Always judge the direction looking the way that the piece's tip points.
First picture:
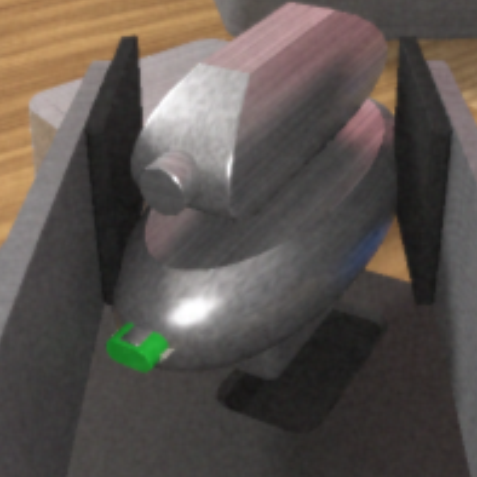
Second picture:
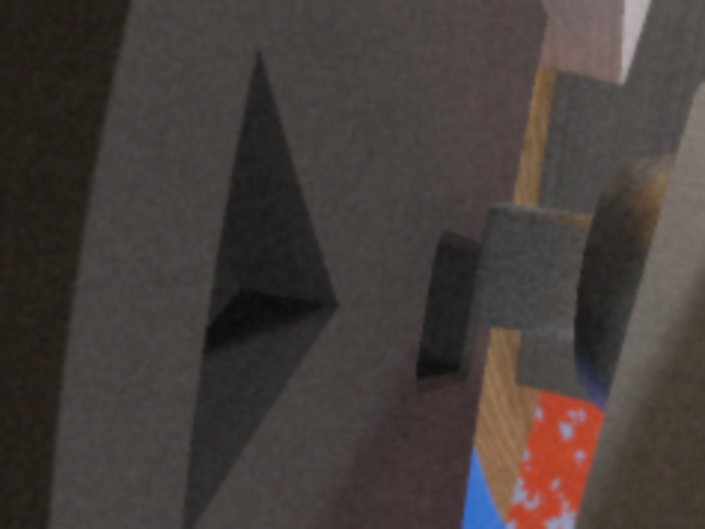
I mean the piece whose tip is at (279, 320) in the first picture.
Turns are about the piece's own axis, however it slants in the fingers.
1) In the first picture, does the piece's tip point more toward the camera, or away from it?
Away
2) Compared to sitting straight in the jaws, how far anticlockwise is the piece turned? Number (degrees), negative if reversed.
-29
